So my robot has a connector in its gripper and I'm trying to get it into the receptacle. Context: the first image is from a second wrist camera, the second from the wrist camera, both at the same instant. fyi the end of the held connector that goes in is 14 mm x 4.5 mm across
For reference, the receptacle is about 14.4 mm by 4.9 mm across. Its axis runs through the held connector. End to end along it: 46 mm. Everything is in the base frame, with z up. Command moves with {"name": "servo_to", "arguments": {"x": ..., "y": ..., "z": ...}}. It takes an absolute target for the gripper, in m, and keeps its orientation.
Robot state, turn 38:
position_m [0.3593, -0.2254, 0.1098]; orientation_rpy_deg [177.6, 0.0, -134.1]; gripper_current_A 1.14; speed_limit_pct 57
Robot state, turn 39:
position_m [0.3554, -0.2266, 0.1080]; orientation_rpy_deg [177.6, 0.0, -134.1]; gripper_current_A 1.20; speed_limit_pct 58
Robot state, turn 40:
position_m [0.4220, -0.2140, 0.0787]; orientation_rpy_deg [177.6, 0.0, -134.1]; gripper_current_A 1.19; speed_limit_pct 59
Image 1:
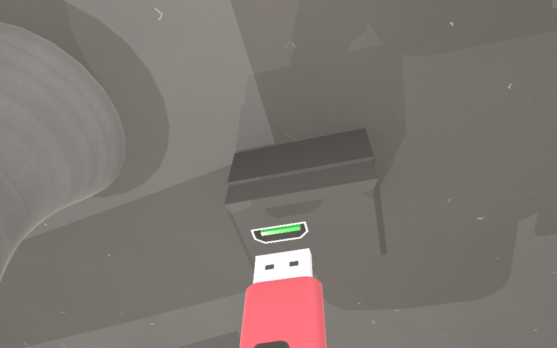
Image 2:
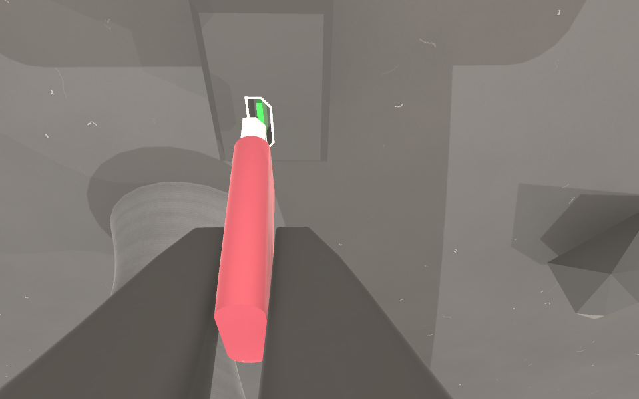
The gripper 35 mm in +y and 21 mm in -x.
{"name": "servo_to", "arguments": {"x": 0.4010, "y": -0.1790, "z": 0.0787}}
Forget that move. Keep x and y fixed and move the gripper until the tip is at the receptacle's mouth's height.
{"name": "servo_to", "arguments": {"x": 0.4220, "y": -0.2140, "z": 0.0700}}
